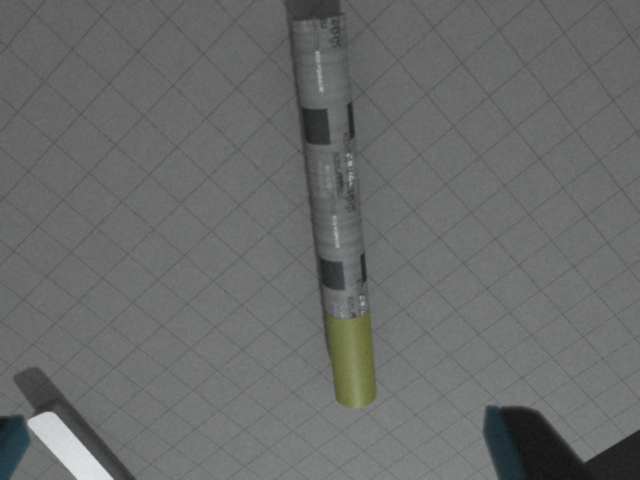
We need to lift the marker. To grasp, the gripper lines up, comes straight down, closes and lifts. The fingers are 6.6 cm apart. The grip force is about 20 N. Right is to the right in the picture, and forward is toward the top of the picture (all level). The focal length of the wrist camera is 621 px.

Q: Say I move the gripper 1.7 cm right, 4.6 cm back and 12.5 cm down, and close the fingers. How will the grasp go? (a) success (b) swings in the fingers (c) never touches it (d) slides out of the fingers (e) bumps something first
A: a
